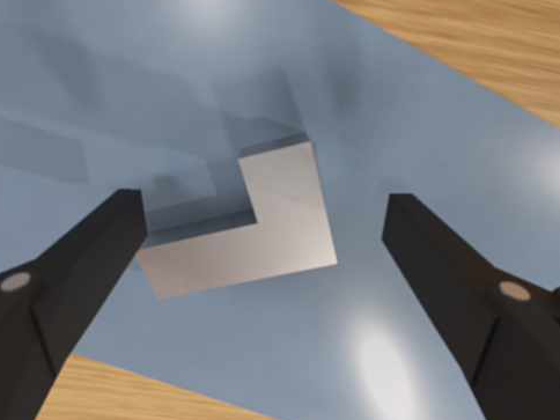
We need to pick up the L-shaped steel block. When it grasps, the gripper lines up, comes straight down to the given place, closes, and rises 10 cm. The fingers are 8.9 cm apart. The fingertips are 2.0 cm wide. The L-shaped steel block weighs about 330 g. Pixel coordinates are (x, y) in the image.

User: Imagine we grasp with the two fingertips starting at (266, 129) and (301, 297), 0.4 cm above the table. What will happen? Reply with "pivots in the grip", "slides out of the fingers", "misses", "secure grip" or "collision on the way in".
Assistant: secure grip
